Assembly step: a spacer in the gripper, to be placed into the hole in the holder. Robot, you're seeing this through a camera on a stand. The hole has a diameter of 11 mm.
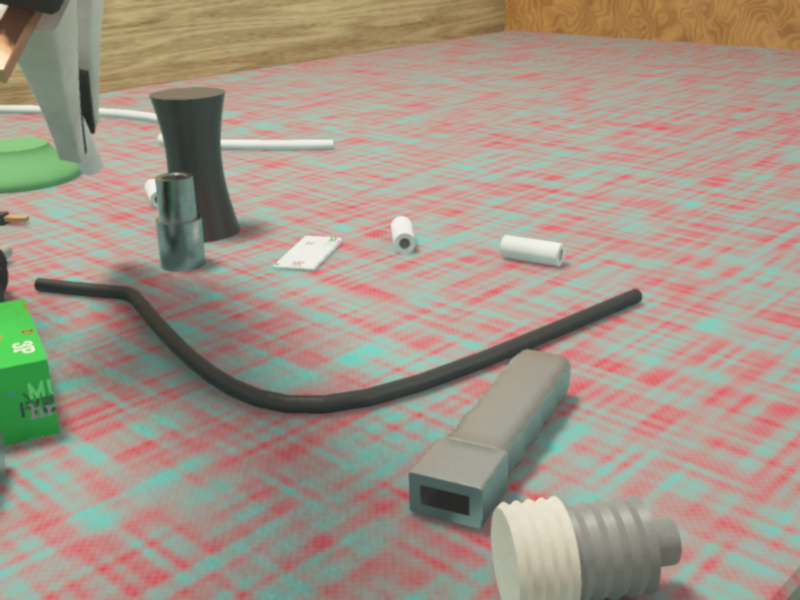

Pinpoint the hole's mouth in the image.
[173, 176]
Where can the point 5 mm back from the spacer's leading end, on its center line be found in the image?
[88, 159]
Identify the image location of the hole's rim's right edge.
[185, 175]
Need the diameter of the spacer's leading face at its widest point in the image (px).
23 px
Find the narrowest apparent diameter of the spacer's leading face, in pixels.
15 px
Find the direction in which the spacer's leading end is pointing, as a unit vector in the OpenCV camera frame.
[0.05, 0.60, 0.80]
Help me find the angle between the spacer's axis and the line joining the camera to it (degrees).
49°
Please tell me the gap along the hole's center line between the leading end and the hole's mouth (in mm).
4.8 mm
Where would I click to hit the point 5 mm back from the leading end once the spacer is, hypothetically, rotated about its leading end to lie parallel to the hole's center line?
[90, 156]
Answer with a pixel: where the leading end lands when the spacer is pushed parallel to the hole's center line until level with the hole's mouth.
[93, 177]
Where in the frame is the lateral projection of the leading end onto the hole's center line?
[172, 166]
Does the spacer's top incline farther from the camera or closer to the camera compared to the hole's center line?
closer
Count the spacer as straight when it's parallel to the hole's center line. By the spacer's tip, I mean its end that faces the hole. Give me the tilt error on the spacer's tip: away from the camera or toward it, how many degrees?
Away from the camera, 30°
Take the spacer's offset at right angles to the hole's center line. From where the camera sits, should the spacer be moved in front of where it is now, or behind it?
in front
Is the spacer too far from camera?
Yes
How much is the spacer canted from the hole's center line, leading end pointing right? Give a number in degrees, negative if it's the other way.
10
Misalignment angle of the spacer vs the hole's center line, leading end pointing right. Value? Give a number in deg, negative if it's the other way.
10
